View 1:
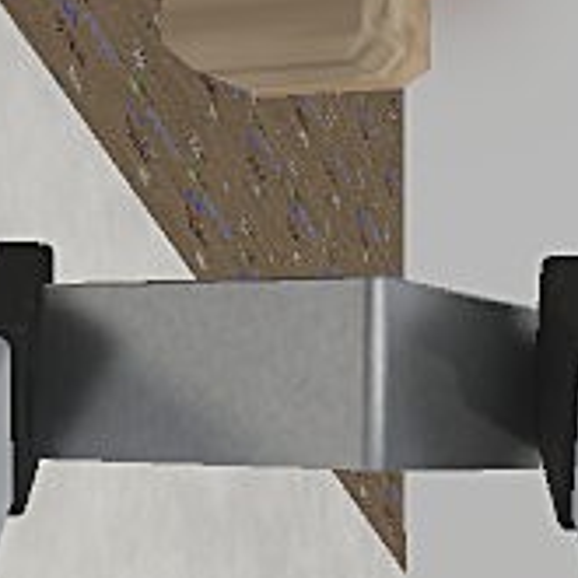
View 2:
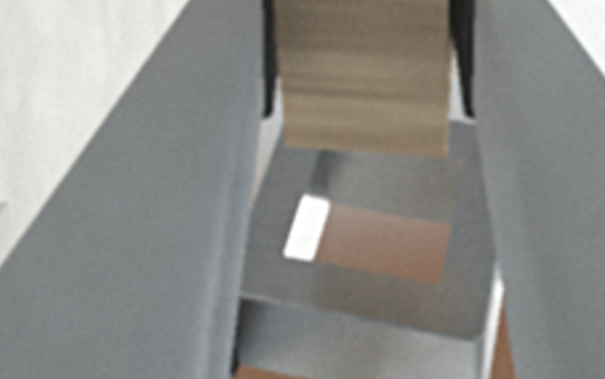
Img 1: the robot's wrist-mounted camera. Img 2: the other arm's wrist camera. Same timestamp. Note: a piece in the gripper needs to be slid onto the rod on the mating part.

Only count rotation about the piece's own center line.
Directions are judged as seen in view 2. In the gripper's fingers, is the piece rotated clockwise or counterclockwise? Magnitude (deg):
Clockwise, 30°
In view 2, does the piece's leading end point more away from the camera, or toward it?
Toward
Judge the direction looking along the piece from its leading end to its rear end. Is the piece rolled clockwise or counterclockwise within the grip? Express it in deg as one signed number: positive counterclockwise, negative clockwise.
-30
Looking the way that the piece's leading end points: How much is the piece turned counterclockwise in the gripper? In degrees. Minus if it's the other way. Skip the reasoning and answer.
30
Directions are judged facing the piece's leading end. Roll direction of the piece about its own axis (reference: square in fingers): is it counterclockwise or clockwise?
Clockwise
